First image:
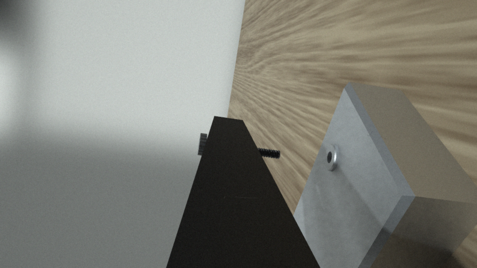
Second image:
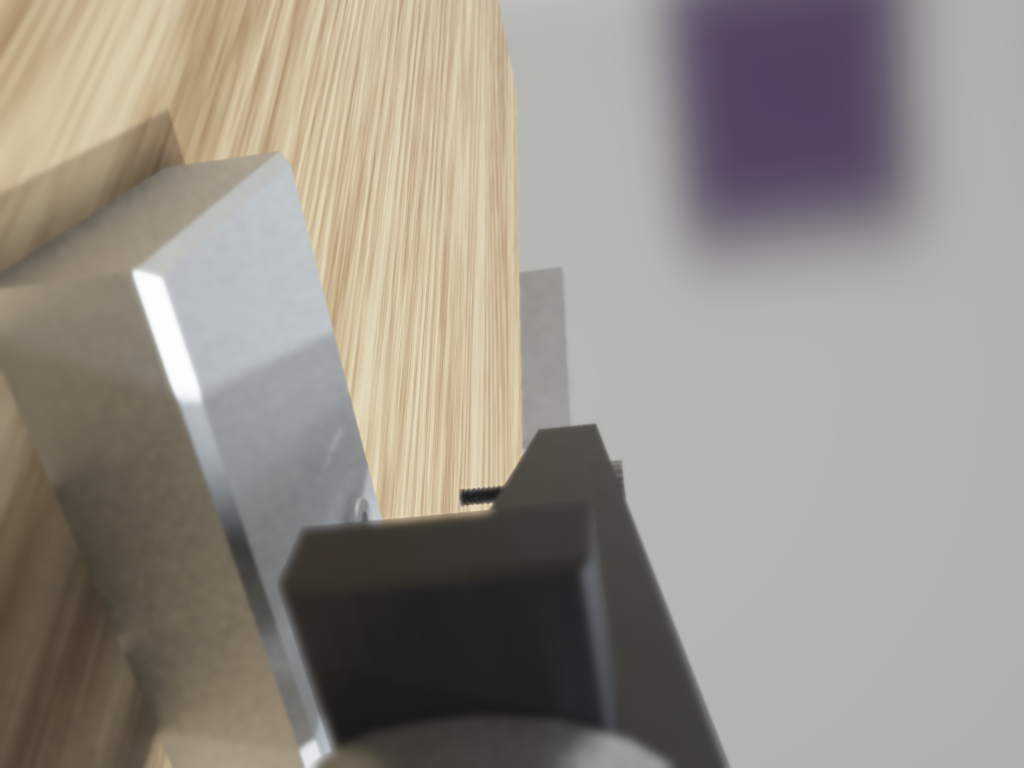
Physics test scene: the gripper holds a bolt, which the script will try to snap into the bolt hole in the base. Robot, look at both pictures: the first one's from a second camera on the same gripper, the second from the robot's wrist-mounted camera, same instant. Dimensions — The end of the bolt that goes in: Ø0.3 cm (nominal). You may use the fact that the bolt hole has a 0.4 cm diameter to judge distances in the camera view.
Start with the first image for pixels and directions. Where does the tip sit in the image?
(279, 154)
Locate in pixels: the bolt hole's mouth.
(329, 157)
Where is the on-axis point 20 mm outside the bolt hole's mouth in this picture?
(270, 149)
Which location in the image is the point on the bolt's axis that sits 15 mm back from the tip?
(234, 148)
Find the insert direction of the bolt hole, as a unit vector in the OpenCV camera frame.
[0.98, 0.14, 0.14]
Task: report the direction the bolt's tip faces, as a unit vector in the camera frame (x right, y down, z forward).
[0.98, 0.14, 0.13]
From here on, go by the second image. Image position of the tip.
(460, 497)
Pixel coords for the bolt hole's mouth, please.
(365, 523)
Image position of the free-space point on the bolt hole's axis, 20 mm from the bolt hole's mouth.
(484, 512)
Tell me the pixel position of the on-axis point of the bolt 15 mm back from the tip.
(551, 489)
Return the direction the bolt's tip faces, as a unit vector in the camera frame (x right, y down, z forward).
[-0.99, 0.11, 0.12]
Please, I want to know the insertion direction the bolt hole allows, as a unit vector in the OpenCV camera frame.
[-0.99, 0.11, 0.12]
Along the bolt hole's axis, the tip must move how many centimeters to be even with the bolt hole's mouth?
1.6 cm
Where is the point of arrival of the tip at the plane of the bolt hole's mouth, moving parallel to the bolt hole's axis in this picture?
(363, 507)
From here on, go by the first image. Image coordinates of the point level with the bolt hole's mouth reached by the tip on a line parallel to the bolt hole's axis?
(326, 161)
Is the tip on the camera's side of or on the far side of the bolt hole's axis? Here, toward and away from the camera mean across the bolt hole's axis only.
Far side
